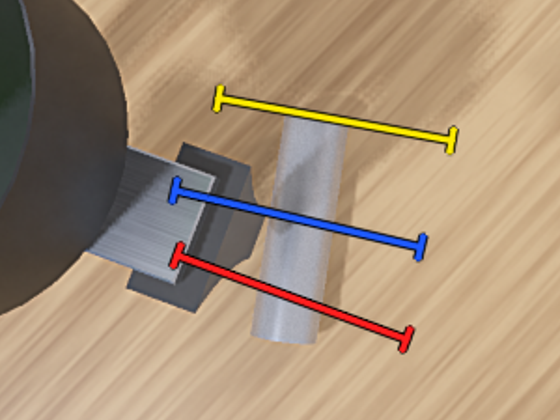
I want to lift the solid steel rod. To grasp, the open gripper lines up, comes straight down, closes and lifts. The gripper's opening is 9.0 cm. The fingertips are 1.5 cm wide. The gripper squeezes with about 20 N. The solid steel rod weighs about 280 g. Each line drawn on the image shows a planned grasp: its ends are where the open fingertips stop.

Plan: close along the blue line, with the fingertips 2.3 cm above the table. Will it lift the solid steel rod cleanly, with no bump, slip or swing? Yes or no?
No
